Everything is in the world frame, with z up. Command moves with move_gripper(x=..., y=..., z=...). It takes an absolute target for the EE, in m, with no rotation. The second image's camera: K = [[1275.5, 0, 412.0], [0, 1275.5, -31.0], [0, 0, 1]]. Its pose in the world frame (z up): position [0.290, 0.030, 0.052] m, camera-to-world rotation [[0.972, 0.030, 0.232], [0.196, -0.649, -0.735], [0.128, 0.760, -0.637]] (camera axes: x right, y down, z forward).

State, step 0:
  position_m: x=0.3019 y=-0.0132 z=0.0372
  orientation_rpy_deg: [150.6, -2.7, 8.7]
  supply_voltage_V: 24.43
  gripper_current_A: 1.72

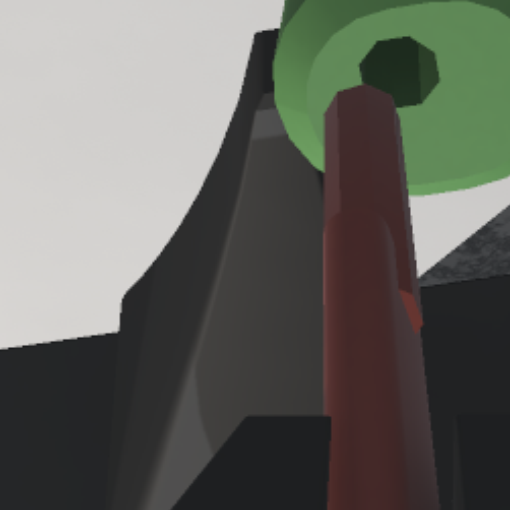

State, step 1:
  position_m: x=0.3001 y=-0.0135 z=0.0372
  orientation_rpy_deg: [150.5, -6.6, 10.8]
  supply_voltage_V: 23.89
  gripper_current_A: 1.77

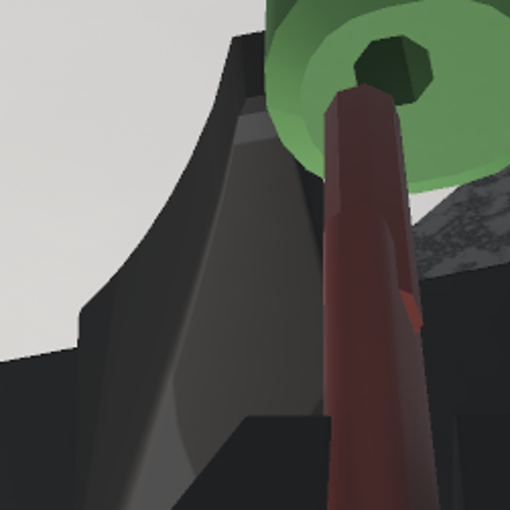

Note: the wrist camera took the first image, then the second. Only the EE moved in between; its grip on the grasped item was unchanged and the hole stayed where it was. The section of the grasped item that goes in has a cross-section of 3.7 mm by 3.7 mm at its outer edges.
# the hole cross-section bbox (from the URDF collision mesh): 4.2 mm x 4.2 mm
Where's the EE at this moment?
x=0.3001 y=-0.0135 z=0.0372

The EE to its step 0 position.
move_gripper(x=0.3019, y=-0.0132, z=0.0372)
